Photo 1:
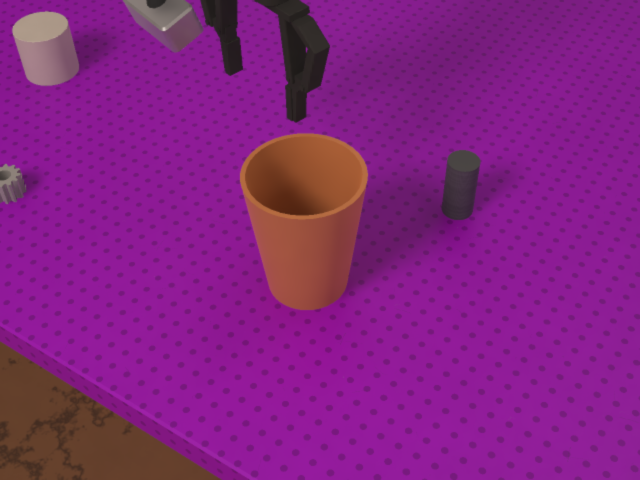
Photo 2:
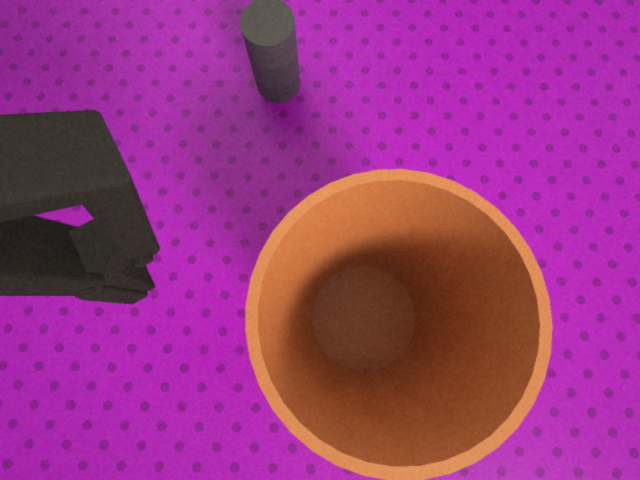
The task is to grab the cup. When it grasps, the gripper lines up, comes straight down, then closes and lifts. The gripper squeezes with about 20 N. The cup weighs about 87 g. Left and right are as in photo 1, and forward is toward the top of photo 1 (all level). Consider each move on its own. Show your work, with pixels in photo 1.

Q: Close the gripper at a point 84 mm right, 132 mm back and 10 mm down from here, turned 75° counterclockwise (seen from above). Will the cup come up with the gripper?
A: Open fingertips: (332, 236) and (423, 203)
Their height above the table: 82 mm
Way in: a finger hits the cup at (327, 216).
Answer: No

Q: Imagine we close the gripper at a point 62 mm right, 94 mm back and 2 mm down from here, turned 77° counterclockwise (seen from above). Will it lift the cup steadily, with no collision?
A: Open fingertips: (301, 191) and (388, 158)
Their height above the table: 90 mm
Way in: clear.
The fingers overlap it by 19 mm from their tips.
Width at the pads: 6 mm
Once gripped, the pads press on it head-on.
Weight: about 87 g
Center of mass: (306, 232), 41 mm horizontally from the middle of where it's gripped
The pads can hold that.
Answer: Yes

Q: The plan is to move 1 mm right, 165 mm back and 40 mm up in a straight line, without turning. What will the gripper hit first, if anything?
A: Path of the gripper's tip: (264, 93) to (250, 201)
Height above the table: 92 mm to 133 mm
After 34 mm, a finger hits the cup at (295, 134).
Answer: The cup

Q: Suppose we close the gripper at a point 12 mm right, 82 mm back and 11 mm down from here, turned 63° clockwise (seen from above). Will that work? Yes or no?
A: Open fingertips: (256, 205) and (295, 143)
Their height above the table: 81 mm
Way in: a finger hits the cup at (245, 180).
Answer: No

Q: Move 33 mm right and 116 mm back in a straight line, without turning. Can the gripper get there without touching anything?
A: Path of the gripper's tip: (264, 93) to (305, 194)
Height above the table: 92 mm to 92 mm
After 34 mm, a finger hits the cup at (309, 134).
Answer: No

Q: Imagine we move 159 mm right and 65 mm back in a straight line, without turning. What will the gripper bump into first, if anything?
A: Path of the gripper's tip: (264, 93) to (477, 144)
Height above the table: 92 mm to 92 mm
Nothing is in the way.
Answer: Nothing
